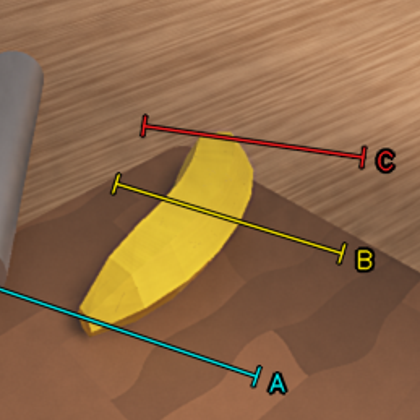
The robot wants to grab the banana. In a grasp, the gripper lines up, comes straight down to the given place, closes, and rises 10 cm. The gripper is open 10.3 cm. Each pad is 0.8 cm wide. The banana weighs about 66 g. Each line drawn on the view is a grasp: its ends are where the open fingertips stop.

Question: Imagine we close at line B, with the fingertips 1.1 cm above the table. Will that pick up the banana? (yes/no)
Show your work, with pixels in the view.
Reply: Open fingertips: (116, 183) and (341, 253)
Way in: clear.
The fingers overlap it by 1.7 cm from their tips.
Width at the pads: 3.3 cm
Once gripped, the pads press on it about 5° from head-on.
Weight: about 66 g
Center of mass: (190, 214), 0.7 cm horizontally from the middle of where it's gripped
The pads can hold that.
Answer: yes
